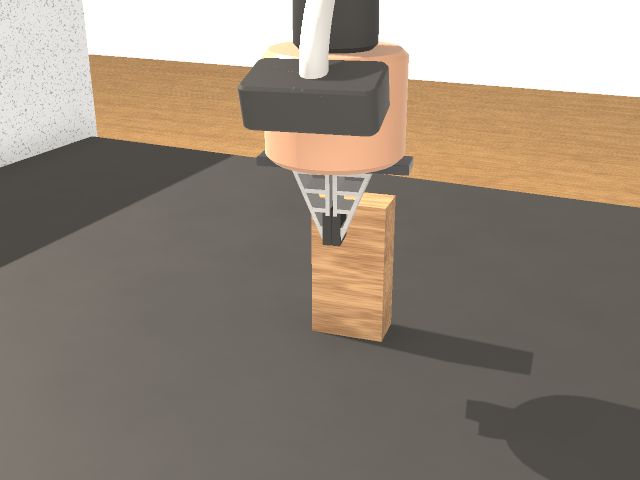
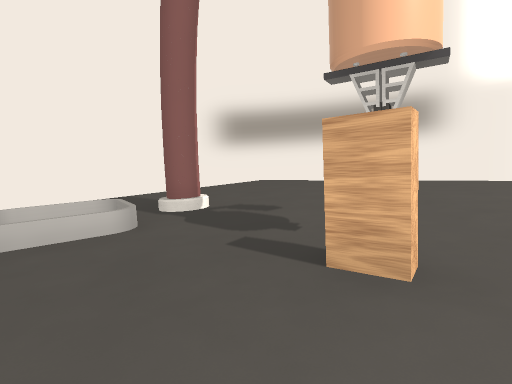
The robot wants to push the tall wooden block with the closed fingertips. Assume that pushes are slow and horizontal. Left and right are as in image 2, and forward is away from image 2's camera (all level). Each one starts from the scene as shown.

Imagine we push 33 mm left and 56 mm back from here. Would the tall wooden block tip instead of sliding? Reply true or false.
true

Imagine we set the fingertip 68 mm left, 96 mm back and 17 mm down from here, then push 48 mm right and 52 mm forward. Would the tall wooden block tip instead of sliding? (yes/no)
yes

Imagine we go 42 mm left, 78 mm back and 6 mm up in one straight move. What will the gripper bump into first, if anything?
The tall wooden block
